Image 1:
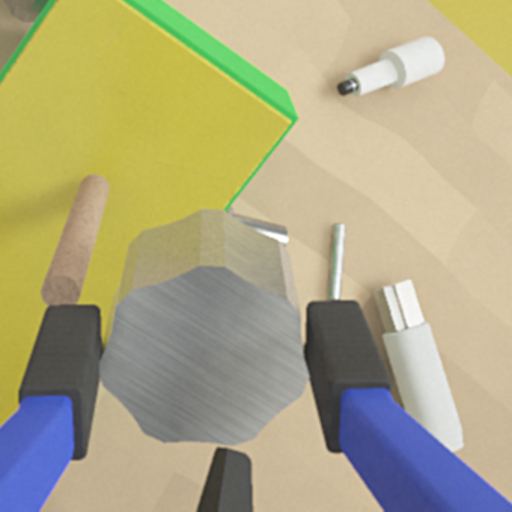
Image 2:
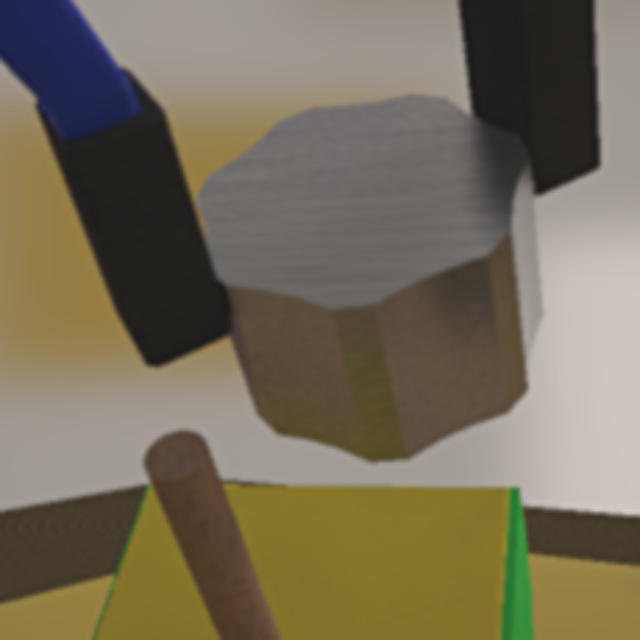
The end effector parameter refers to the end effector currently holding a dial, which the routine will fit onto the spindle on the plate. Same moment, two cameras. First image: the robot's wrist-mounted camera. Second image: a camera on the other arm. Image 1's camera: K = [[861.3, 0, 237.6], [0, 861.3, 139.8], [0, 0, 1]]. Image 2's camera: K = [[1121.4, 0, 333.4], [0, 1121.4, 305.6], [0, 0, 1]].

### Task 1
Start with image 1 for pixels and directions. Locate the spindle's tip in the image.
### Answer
(60, 293)

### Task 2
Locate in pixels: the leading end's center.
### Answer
(206, 293)

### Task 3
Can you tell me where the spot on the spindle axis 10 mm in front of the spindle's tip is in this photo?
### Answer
(51, 320)

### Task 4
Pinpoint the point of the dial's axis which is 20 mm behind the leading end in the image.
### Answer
(205, 354)

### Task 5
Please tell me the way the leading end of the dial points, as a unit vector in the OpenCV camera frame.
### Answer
[-0.02, -0.33, 0.94]

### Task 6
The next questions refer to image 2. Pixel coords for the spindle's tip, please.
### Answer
(175, 454)

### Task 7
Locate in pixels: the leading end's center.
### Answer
(391, 344)

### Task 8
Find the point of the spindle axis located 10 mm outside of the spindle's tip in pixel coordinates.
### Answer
(148, 389)

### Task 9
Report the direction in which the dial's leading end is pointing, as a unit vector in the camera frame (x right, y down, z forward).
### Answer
[0.19, 0.73, 0.66]

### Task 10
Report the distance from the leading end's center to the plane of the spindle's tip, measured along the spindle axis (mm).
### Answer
0.7 mm

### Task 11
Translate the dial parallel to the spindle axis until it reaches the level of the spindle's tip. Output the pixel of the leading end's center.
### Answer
(392, 349)

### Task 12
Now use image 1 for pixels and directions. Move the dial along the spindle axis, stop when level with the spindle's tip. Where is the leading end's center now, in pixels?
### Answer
(206, 291)

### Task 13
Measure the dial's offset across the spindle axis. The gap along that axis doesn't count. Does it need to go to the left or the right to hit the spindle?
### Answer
left

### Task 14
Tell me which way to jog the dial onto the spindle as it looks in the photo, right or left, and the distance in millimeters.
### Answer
Left, 26.4 millimeters
